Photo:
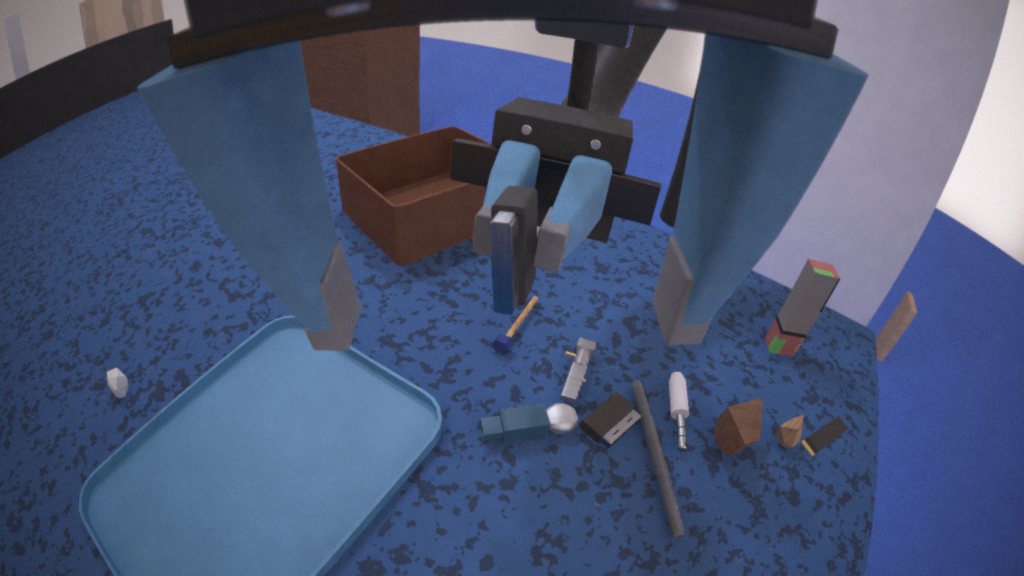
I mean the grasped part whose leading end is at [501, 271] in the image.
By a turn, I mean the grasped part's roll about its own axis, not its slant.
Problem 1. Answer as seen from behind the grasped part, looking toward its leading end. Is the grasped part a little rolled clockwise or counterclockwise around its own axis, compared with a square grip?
clockwise
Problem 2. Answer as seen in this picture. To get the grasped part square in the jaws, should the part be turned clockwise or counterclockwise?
clockwise
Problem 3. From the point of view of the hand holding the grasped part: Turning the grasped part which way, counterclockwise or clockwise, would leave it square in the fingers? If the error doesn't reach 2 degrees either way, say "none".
counterclockwise
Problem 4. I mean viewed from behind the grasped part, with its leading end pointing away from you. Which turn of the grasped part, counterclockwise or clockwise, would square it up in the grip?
counterclockwise
